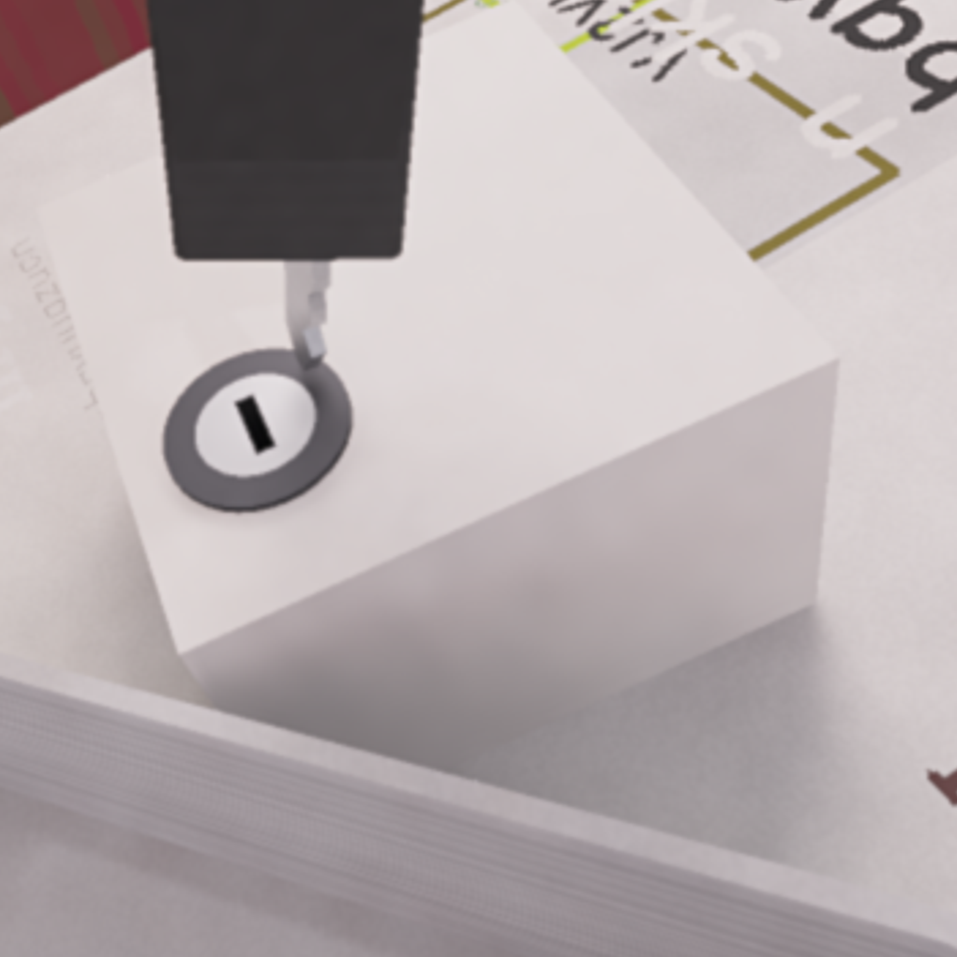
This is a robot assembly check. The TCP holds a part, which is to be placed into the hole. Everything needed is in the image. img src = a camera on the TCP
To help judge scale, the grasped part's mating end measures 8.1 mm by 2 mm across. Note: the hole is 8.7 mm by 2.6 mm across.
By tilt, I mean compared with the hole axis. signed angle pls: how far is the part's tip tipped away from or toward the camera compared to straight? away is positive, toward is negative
+5°
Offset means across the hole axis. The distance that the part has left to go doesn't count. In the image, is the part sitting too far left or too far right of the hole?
Right
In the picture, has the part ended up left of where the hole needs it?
No
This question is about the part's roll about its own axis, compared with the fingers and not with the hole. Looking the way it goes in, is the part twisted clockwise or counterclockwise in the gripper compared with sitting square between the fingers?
It's twisted counterclockwise in the gripper.
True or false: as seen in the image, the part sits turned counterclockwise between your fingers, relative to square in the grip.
True
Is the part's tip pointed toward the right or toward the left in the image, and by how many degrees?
Toward the left, 13°
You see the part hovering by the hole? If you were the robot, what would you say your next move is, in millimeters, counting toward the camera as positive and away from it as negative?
+4 mm
